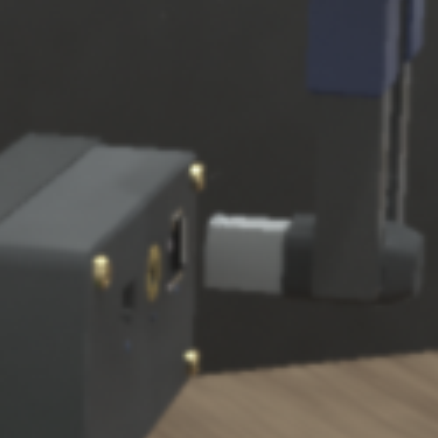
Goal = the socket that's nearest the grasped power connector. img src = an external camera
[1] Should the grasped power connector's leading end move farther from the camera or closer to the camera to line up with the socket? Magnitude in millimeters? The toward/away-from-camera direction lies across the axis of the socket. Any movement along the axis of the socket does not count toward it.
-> Can't tell exactly from this view: probably between 5.0 mm closer and 12.0 mm farther. A closer look or another angle would help.
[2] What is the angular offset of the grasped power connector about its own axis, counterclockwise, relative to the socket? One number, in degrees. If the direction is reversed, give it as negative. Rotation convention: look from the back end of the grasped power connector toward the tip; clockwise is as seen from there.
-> 0
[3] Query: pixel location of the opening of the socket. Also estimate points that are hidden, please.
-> (176, 247)
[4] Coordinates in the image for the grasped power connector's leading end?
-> (210, 250)
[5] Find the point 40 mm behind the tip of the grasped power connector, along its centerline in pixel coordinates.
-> (387, 263)
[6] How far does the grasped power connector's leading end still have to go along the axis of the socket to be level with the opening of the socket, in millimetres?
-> 7.7 mm
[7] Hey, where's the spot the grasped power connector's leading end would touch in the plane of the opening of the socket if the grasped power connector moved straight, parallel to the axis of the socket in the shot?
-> (176, 247)
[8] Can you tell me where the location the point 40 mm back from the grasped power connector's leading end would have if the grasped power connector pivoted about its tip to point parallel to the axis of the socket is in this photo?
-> (387, 263)
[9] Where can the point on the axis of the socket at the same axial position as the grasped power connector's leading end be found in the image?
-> (210, 250)
